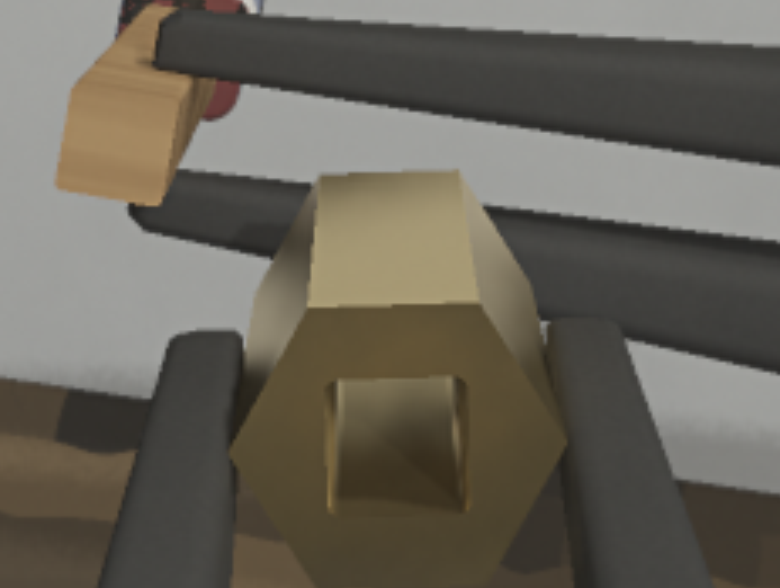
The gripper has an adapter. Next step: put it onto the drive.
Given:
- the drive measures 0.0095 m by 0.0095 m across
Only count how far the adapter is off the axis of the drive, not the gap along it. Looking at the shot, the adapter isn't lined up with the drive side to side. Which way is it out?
Right

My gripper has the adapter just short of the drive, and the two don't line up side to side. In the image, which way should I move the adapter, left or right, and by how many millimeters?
Left, 24.0 mm

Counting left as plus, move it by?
24.0 mm

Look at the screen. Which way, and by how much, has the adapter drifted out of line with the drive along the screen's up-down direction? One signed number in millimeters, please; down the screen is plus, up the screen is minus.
+11.4 mm

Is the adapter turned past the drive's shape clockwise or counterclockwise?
counterclockwise

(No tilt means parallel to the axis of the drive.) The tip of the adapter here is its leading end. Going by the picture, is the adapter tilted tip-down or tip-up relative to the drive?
tip-up

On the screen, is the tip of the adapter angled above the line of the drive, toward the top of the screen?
Yes
